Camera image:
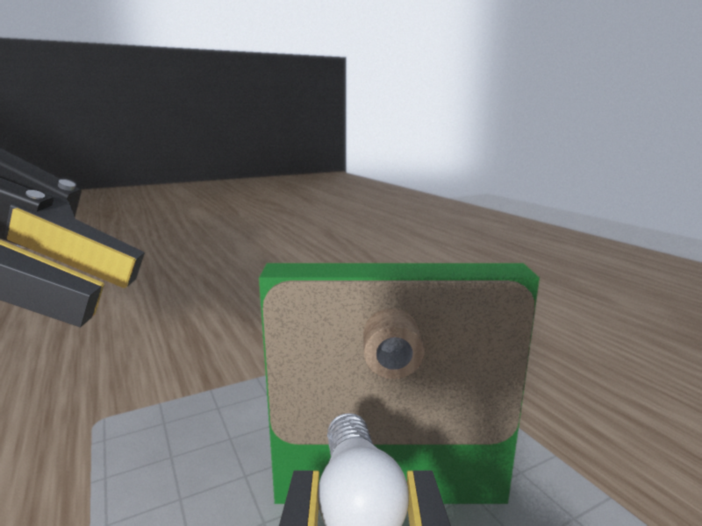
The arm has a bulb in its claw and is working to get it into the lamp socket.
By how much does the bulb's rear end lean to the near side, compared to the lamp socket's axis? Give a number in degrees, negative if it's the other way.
3

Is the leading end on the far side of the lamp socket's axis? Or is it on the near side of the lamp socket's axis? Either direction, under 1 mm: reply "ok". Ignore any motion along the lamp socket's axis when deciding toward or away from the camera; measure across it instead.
far side

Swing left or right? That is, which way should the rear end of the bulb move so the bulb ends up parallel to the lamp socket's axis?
left

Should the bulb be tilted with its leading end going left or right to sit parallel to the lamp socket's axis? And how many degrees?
right, 9°

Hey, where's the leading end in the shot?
[347, 430]

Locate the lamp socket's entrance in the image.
[394, 353]

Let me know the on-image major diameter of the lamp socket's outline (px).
37 px

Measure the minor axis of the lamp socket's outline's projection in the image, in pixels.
32 px

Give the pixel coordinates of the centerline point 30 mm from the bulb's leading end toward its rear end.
[363, 495]

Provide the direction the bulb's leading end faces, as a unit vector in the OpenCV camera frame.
[-0.16, -0.26, 0.95]

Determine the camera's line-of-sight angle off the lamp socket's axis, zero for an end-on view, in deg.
30°

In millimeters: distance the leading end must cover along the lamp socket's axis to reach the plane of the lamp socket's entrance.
33.6 mm

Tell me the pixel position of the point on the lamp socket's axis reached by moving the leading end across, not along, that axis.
[403, 404]

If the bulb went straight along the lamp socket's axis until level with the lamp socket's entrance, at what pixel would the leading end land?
[347, 375]

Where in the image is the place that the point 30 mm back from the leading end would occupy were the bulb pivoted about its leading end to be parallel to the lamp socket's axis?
[346, 501]

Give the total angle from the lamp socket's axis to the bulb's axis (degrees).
10°

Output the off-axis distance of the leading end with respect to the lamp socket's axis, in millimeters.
21.3 mm
